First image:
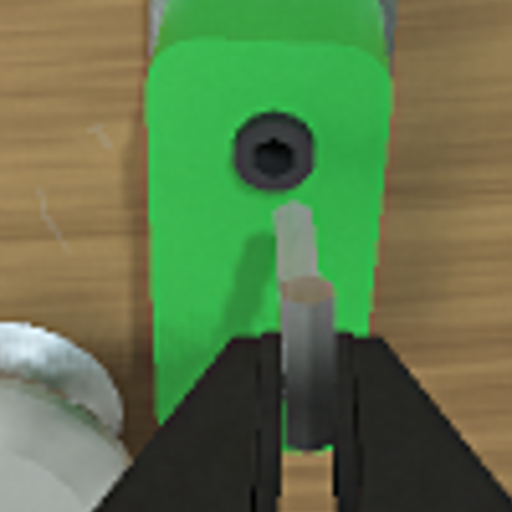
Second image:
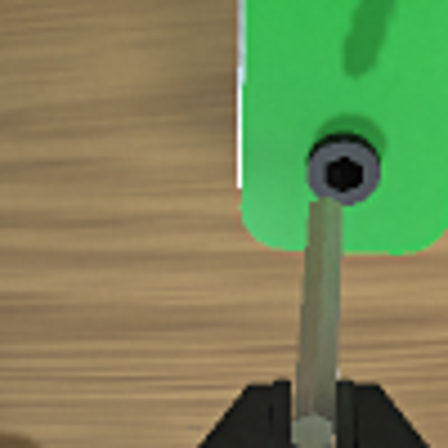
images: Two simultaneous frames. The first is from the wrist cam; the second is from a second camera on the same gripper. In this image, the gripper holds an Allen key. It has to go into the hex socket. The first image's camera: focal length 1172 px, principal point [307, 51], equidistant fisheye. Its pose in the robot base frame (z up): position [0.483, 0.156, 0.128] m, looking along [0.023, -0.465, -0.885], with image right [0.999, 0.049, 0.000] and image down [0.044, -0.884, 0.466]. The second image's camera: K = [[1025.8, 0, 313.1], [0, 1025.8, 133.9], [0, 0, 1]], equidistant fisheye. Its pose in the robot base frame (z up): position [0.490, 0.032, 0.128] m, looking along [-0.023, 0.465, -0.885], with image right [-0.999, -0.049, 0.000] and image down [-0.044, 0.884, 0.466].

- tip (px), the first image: [293, 217]
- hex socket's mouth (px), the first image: [273, 158]
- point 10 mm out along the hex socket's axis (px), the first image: [271, 214]
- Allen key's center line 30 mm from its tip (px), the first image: [307, 403]
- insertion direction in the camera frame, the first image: [0.00, -0.47, 0.88]
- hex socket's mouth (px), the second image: [343, 174]
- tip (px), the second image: [326, 209]
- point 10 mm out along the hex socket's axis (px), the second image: [345, 222]
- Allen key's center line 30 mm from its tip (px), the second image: [313, 434]
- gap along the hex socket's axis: 9 mm
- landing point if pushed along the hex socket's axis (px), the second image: [325, 167]
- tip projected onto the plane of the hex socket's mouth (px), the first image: [294, 166]

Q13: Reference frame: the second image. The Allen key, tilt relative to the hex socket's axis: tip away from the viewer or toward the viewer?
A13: toward

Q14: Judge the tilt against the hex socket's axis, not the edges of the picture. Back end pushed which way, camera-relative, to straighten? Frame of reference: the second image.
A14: Toward the camera.

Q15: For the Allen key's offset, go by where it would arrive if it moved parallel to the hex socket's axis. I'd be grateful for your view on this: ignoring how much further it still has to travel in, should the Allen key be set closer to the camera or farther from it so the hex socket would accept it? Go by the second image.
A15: farther

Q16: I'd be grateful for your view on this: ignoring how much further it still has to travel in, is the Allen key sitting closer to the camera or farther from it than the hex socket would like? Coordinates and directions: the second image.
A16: closer

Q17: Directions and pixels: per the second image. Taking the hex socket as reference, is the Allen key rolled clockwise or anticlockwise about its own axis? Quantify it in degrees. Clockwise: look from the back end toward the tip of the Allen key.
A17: Unclear from this view: probably between 9° clockwise and 24° anticlockwise. I'd look again from closer, or from another side.

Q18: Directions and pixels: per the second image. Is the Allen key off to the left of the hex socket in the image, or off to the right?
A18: It's off to the left.

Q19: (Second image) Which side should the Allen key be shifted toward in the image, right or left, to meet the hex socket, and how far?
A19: Right, 2 mm

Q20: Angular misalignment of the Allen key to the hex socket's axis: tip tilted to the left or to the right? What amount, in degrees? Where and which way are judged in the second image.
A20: right, 3°

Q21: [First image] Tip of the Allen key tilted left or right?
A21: Left

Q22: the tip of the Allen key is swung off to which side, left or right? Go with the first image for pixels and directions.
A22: left
